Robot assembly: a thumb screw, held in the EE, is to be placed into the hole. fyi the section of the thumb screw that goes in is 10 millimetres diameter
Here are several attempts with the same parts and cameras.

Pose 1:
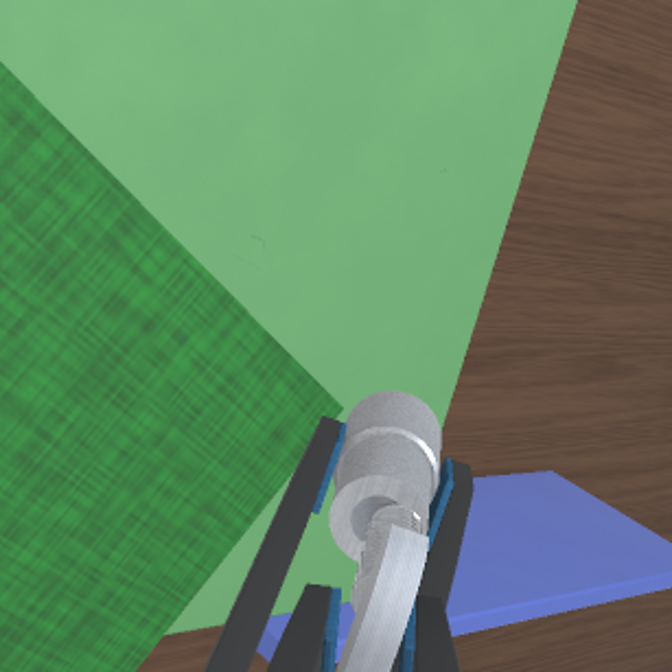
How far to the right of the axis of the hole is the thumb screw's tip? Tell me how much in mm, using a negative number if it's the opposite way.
3.4
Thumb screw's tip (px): x=396, y=527
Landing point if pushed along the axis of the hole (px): x=396, y=523

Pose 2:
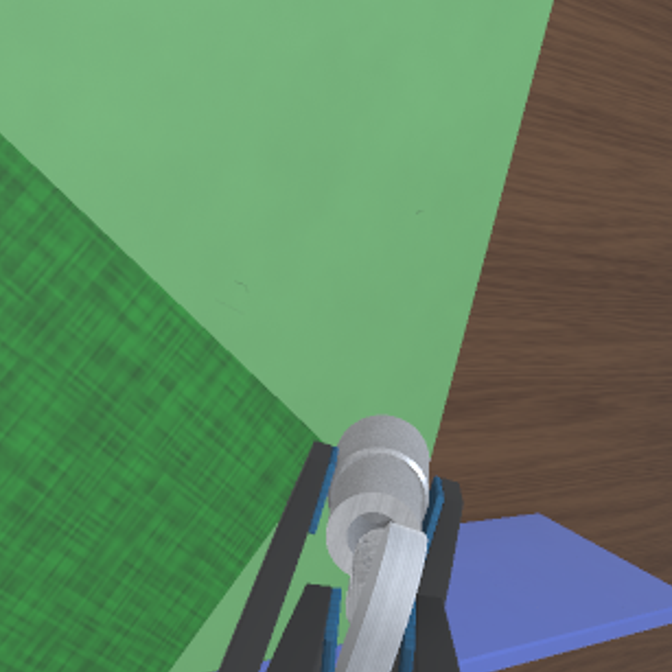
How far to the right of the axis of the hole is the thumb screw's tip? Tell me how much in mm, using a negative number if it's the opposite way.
1.9
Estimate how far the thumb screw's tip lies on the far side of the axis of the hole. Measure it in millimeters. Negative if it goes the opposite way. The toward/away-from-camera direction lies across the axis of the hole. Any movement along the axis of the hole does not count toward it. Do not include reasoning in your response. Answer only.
-1.3
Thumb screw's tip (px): x=381, y=553
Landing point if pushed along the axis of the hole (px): x=383, y=532
